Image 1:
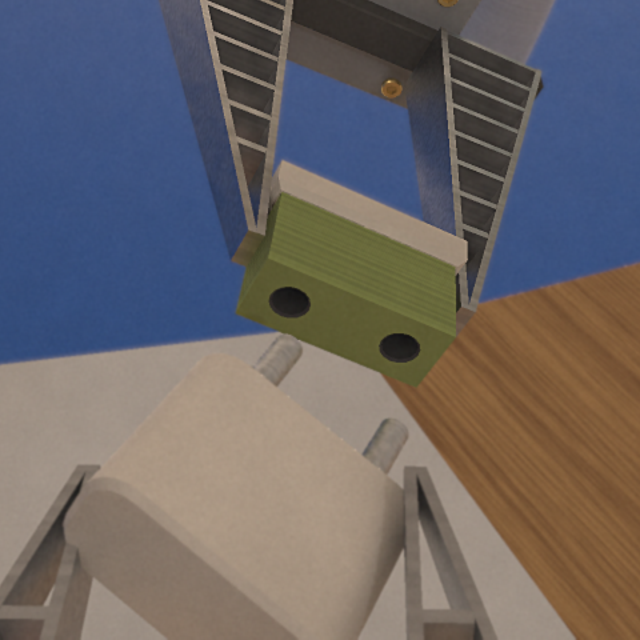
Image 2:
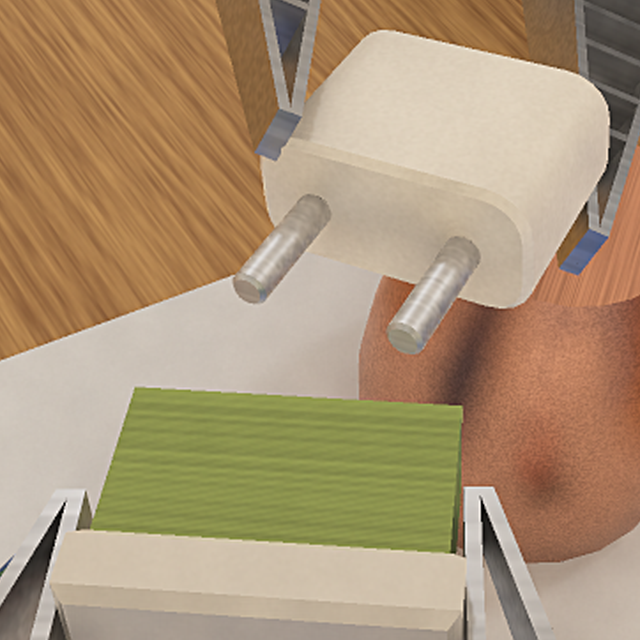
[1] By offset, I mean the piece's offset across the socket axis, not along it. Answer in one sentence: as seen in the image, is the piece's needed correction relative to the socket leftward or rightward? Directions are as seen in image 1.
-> Its needed correction is leftward.

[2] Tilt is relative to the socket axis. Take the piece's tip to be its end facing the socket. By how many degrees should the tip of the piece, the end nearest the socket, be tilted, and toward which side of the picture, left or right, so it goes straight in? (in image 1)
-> 19.9° to the left

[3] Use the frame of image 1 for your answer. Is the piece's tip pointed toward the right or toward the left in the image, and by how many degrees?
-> Toward the right, 19.9°

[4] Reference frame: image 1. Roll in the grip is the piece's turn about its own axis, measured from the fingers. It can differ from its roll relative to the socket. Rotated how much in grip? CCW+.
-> -31.5°

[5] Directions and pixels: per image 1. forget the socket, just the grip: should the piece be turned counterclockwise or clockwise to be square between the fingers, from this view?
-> counterclockwise

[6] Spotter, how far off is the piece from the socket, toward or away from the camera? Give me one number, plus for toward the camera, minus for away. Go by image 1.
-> +2 mm

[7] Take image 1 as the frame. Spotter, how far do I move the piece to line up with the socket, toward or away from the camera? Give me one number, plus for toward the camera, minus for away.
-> -2 mm

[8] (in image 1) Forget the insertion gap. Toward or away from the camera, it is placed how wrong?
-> Too much toward the camera

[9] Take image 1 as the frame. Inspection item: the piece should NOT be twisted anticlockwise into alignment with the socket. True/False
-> False

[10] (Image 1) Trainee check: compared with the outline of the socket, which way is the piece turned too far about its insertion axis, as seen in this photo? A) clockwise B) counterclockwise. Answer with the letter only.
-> A

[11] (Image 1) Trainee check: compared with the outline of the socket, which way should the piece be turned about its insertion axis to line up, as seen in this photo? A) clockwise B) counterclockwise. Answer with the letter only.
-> B

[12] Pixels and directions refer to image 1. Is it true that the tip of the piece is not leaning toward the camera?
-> Yes

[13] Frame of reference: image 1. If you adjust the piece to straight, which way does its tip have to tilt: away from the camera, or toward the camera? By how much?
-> Toward the camera, 6.8 degrees

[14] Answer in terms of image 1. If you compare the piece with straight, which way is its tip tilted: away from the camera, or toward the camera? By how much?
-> Away from the camera, 6.8 degrees
